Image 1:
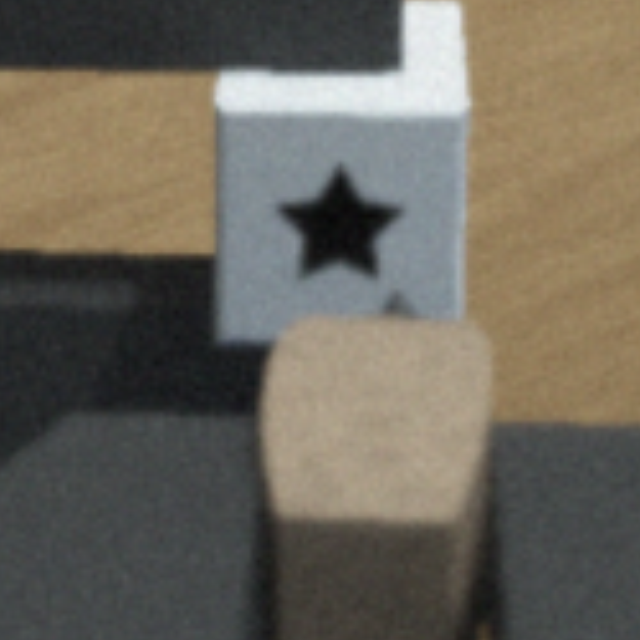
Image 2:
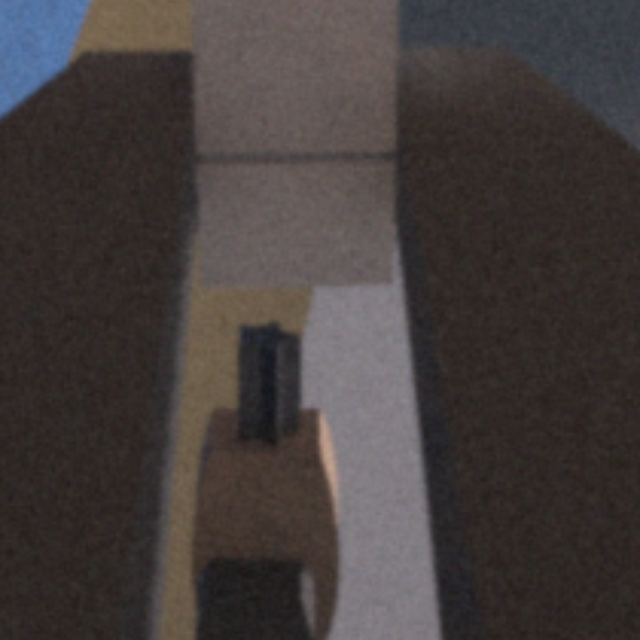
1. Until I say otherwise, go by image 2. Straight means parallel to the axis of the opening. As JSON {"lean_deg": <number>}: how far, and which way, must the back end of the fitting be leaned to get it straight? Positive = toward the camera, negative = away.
{"lean_deg": -2}
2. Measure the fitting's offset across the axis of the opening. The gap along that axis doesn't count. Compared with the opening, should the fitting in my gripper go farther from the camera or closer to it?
It should go closer to the camera.
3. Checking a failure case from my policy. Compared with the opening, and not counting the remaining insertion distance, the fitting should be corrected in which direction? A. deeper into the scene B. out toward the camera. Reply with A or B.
B
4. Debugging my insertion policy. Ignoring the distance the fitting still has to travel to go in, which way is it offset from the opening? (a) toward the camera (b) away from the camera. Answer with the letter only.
b
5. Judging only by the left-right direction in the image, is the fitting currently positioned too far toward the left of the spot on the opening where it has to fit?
Yes
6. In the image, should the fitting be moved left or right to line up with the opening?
Right
